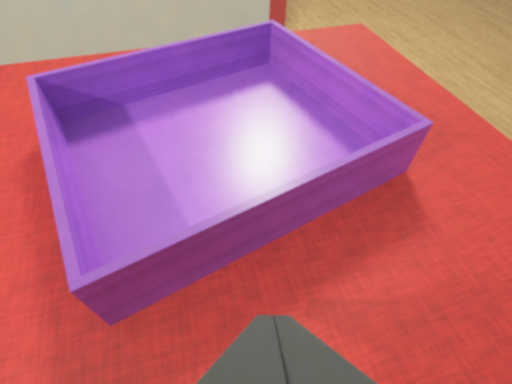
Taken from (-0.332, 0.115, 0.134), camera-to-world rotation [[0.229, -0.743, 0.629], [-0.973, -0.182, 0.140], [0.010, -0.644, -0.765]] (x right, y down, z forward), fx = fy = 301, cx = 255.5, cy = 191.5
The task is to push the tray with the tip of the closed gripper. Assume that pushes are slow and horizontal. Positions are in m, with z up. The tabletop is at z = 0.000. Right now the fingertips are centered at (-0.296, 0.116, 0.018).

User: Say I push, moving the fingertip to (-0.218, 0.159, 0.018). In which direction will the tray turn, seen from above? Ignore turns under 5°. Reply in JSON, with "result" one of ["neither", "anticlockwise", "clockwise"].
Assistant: {"result": "neither"}

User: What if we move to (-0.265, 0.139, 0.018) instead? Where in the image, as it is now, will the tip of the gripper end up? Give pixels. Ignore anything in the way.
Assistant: (235, 238)
